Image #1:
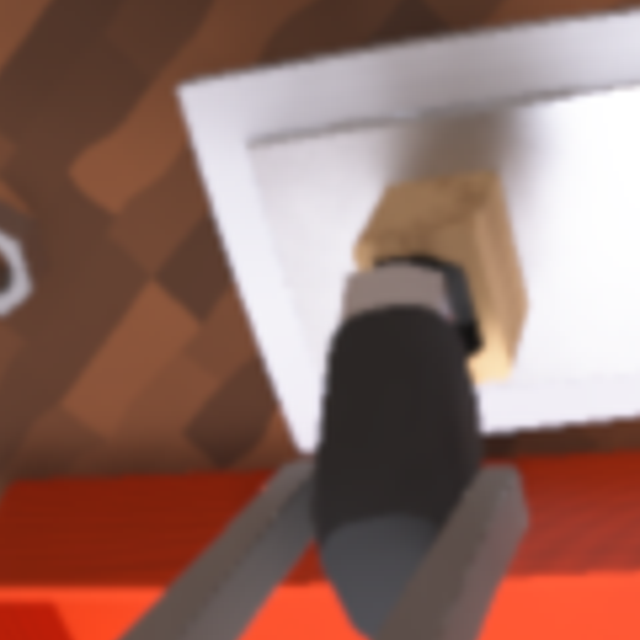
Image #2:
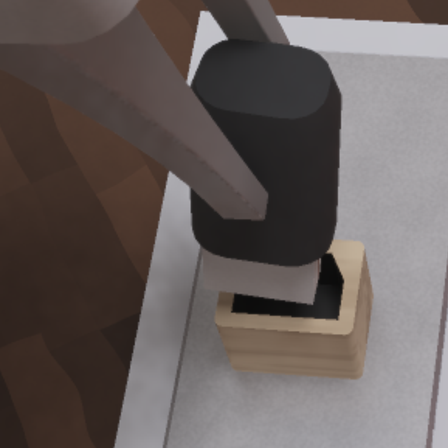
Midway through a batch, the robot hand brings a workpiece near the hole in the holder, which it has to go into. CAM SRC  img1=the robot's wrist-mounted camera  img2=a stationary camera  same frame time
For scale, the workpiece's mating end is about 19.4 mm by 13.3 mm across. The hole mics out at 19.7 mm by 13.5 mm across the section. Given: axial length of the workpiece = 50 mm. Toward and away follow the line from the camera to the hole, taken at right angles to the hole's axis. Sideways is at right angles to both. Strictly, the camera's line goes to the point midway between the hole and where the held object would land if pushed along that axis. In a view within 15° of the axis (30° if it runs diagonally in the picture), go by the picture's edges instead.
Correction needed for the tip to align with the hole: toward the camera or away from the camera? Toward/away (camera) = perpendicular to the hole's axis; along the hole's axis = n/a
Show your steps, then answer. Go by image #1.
Image #1: tip at [408, 321], hole at [431, 313]
Image #2: tip at [265, 267], hole at [289, 283]
Let g be the gap along the axis, d the offset away from image #1's camera, and s the offset to the right in image #1
s ≈ -2.7 mm
In image #1 it looks 2.2 mm out along the axis: 0.56 g + 0.83 d + 0.01 s = 2.2
In image #2 it looks 3.8 mm out along the axis: 0.48 g - 0.74 d + 0.48 s = 3.8
Solving: g = 7.2 mm, d = -2.2 mm
=> away
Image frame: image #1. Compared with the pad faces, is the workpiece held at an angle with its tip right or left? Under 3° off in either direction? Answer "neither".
left
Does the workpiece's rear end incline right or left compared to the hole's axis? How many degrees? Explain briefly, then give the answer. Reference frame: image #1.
Tip at [408, 321]
50 mm back along its center line: [400, 585]
If it were straight, that would be at [314, 560]
The difference has a component of 89.5 px right
At about 8.93 px/mm, that's 89.5 / 8.93 = 10.0 mm
Its rear end leans asin(10.0 / 50) = 12° that way, so its tip points left
=> right, 12°
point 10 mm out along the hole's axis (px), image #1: [416, 350]
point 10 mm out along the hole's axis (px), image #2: [282, 257]
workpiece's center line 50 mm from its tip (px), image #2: [263, 77]
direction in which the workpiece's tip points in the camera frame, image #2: [-0.08, 0.60, 0.80]
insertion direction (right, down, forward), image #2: [0.04, 0.46, 0.88]
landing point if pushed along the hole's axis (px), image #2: [271, 286]
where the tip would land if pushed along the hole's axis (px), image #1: [419, 294]
